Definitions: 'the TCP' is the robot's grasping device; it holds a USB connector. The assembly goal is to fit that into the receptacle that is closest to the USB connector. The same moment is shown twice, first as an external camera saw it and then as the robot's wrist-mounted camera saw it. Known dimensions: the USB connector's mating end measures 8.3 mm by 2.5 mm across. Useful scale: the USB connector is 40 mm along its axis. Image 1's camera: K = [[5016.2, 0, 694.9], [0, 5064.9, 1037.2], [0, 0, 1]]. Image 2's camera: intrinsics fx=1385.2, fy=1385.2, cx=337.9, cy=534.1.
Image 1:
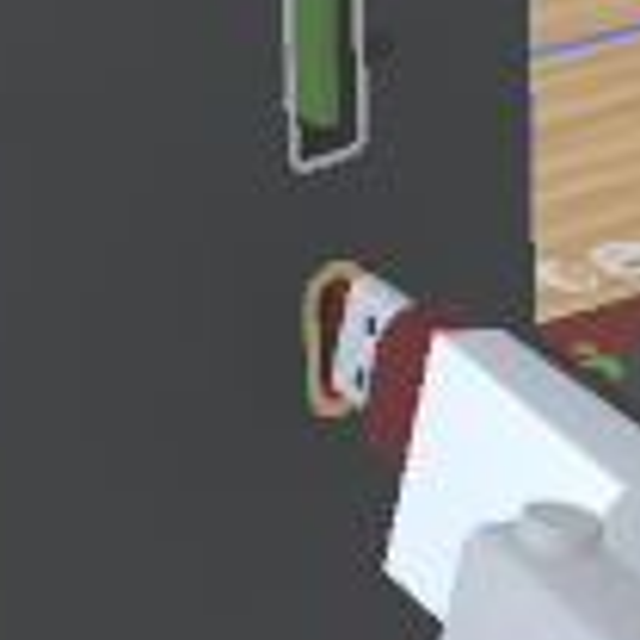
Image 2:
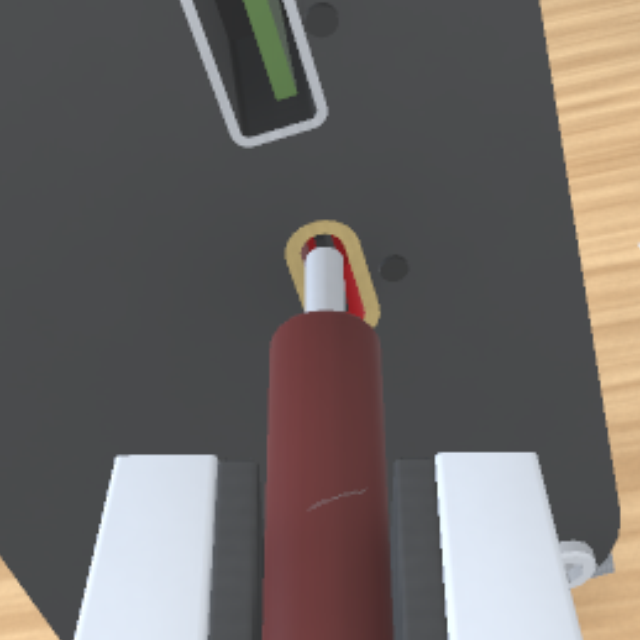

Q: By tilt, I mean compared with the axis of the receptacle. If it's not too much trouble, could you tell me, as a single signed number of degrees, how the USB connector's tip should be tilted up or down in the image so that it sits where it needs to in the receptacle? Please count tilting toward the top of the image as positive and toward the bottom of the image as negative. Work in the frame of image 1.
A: -5.6°

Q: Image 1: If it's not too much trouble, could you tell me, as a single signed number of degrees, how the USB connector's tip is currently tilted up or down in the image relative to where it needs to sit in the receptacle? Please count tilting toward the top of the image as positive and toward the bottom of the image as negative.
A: +5.6°

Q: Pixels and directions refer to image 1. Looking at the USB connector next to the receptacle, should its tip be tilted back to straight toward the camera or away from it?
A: Its tip should be tilted back toward the camera.

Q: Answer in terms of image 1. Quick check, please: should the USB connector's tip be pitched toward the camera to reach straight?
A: Yes

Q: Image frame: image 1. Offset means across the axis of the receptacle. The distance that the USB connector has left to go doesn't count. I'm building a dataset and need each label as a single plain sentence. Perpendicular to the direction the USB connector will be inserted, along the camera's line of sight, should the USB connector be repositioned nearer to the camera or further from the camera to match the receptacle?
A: It should be repositioned further from the camera.

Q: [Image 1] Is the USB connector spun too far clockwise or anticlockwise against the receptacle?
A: clockwise

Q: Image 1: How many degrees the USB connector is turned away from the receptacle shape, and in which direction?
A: 14.5° clockwise

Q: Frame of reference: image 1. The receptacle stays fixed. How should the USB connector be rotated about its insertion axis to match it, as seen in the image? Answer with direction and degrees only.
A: counterclockwise 14.5 degrees

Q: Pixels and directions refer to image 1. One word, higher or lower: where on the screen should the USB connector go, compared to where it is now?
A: lower

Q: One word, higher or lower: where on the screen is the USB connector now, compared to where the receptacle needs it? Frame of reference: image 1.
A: higher

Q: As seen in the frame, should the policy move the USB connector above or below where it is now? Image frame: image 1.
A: Below
